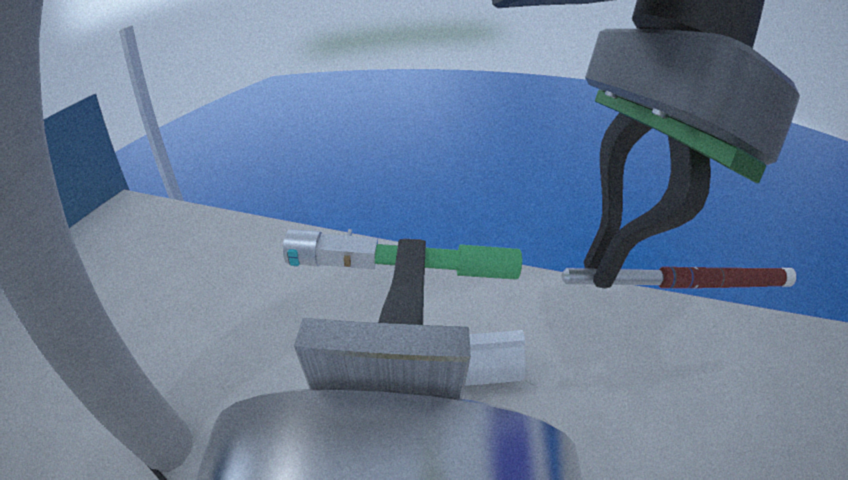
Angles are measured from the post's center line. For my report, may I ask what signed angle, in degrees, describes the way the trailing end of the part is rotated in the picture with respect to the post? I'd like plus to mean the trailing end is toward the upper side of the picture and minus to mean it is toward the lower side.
+2.0°
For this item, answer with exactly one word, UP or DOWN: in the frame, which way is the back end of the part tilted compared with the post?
UP
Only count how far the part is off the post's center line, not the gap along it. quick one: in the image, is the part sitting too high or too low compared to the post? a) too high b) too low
a
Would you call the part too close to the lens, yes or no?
Yes
